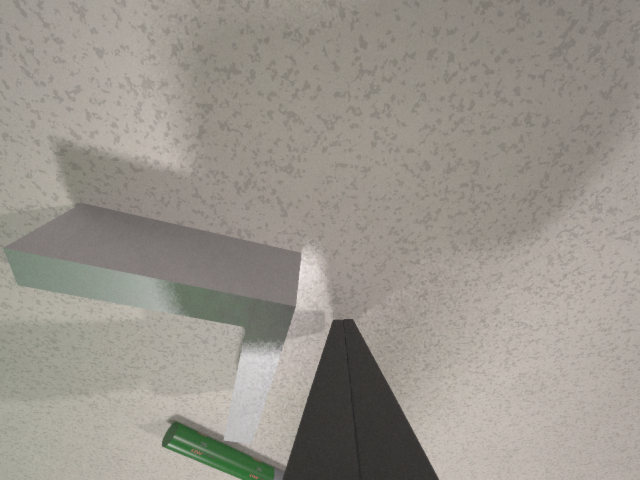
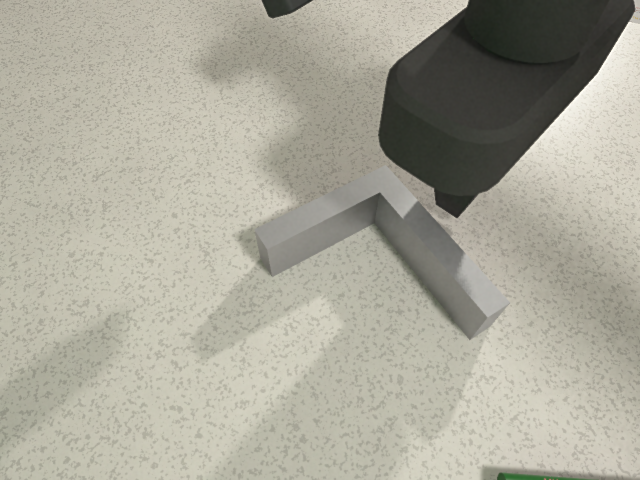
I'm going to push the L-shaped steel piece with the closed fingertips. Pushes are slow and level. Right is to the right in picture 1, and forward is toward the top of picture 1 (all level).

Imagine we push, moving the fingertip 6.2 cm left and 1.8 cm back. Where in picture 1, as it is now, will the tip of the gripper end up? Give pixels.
(226, 350)

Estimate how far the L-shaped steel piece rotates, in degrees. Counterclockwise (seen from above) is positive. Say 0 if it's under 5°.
-28
